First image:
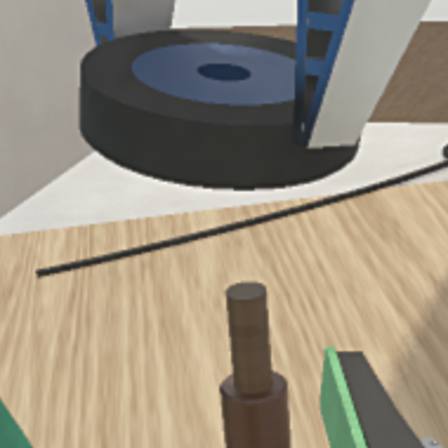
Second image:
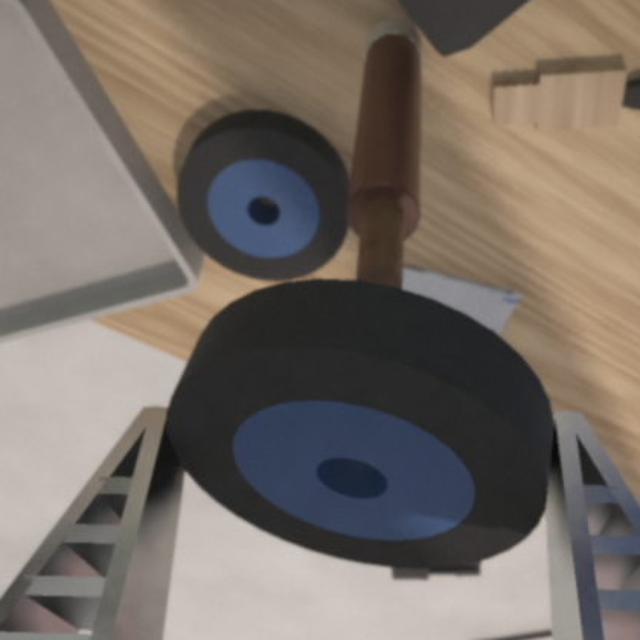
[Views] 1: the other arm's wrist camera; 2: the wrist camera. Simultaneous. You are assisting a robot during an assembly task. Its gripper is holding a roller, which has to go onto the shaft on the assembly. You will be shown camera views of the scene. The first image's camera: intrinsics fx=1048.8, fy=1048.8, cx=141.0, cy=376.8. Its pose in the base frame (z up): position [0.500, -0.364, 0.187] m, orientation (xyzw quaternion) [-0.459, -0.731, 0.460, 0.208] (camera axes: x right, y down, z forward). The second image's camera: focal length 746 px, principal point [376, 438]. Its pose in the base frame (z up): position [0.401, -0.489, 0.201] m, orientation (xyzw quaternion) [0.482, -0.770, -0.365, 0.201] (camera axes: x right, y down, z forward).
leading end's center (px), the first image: [218, 133]
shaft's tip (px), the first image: [246, 290]
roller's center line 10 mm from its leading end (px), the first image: [223, 79]
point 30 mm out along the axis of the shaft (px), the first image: [234, 141]
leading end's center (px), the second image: [370, 411]
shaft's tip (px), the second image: [378, 286]
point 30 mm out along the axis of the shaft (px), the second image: [370, 415]
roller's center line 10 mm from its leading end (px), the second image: [354, 470]
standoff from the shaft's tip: 32.3 mm
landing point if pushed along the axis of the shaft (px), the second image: [379, 270]
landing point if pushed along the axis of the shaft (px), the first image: [231, 295]
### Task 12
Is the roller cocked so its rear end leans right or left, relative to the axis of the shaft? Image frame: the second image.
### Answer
left
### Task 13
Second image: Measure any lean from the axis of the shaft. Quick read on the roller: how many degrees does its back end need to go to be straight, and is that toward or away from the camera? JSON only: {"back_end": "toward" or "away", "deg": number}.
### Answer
{"back_end": "toward", "deg": 6}
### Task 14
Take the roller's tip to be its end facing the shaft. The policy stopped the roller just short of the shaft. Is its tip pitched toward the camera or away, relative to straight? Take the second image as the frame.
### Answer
Its tip is pitched toward the camera.
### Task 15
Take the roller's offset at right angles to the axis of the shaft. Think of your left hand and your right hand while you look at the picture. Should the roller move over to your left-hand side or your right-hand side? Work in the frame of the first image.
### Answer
It should move over to the right-hand side.
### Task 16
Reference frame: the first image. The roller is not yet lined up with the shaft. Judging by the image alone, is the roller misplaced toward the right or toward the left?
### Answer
Toward the left
